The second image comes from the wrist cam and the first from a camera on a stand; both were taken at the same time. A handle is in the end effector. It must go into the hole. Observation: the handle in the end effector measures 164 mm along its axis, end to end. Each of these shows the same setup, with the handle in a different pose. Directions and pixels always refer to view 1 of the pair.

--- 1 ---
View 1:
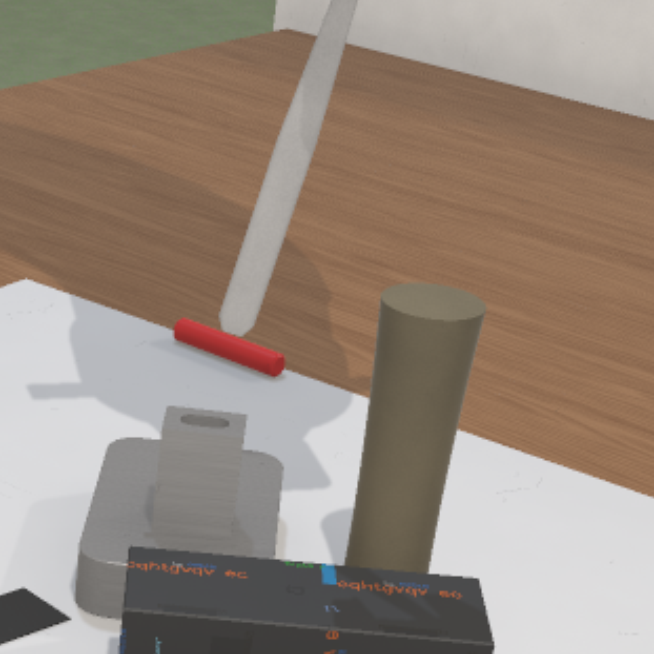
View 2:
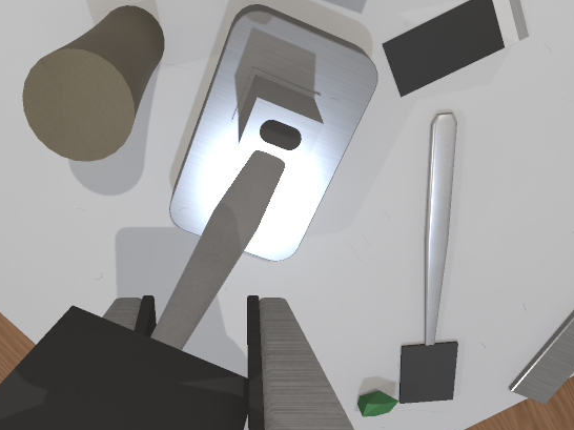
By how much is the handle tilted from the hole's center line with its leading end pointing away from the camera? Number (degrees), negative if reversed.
2

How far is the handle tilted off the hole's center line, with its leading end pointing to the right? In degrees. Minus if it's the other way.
-11

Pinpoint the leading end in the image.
(232, 332)

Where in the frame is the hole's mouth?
(204, 421)

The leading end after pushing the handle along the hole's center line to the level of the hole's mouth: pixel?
(221, 423)

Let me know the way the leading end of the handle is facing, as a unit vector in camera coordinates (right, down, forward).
[-0.23, 0.81, 0.55]

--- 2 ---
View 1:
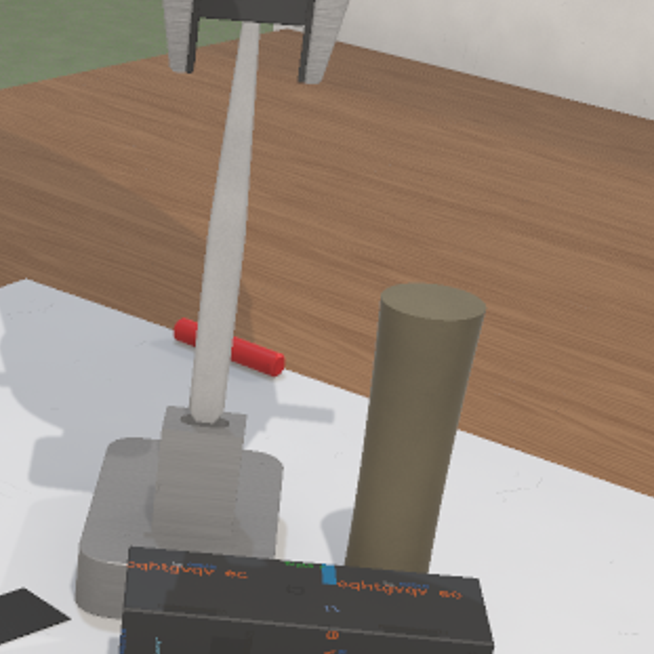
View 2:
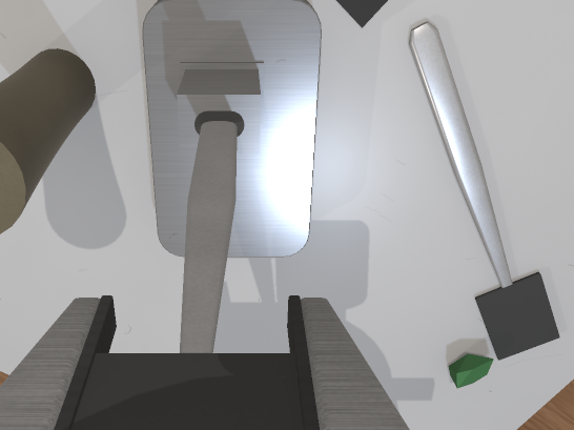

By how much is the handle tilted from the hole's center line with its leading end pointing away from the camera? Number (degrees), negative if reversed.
0

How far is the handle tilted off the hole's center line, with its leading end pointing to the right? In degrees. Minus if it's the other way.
0

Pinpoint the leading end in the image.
(204, 420)

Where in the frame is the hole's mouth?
(204, 421)

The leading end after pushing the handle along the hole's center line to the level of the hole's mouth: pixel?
(204, 421)

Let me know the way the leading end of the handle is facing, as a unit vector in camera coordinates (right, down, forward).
[-0.04, 0.86, 0.51]

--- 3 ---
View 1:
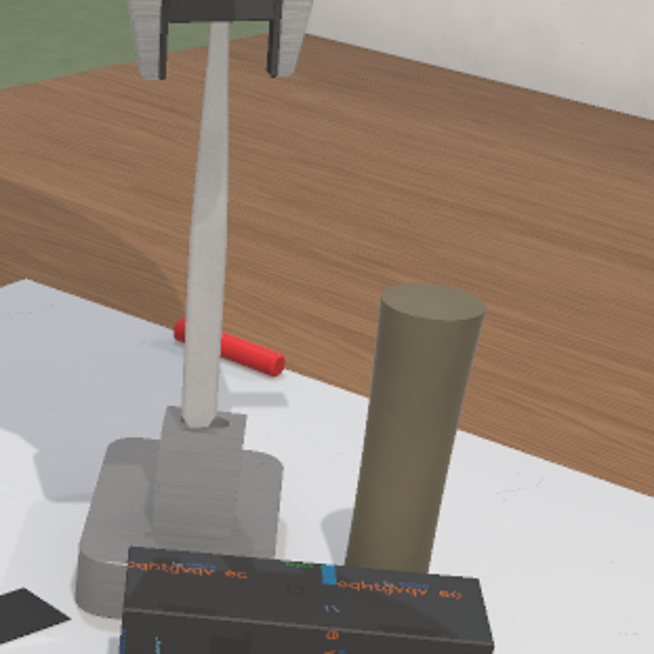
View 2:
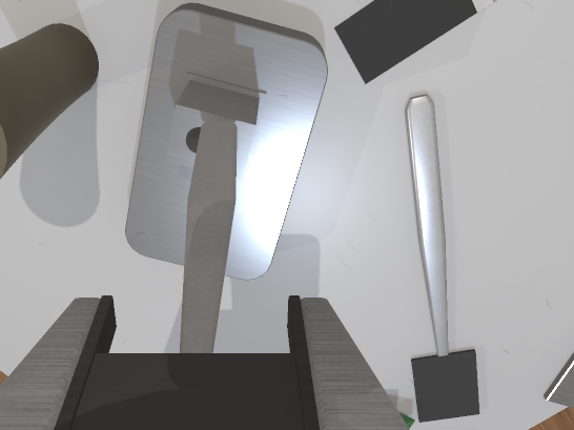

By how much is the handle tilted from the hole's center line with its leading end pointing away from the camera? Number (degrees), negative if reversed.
0

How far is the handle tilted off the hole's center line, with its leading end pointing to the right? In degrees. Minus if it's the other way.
3

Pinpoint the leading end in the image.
(198, 425)

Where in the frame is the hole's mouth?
(204, 421)

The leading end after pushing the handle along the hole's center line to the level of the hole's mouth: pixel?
(197, 429)

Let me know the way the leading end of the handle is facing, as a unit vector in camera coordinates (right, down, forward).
[0.01, 0.86, 0.50]

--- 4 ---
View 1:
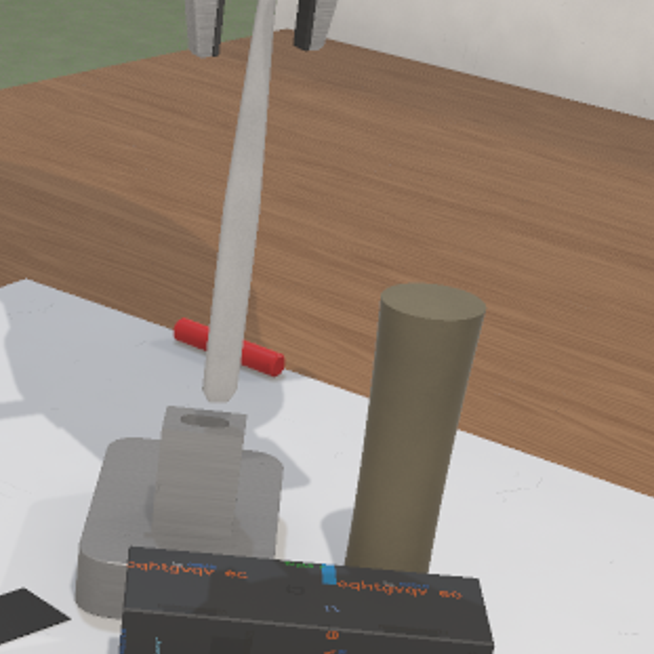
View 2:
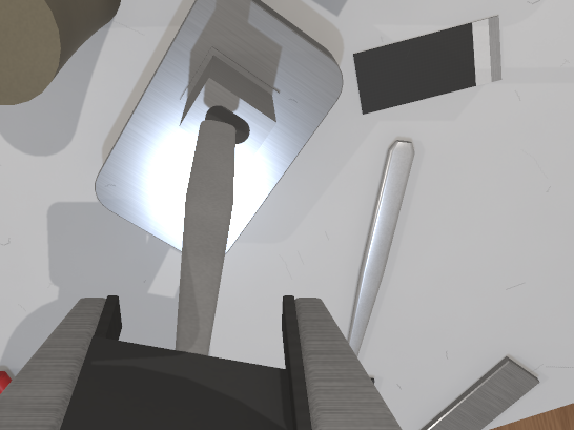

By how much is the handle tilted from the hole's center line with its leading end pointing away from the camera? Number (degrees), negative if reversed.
0

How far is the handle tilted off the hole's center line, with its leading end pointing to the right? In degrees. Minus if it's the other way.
0

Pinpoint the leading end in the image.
(218, 401)

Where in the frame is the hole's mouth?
(204, 421)

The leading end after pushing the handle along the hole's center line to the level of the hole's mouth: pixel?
(215, 422)

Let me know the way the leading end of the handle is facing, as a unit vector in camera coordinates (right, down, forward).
[-0.04, 0.86, 0.51]
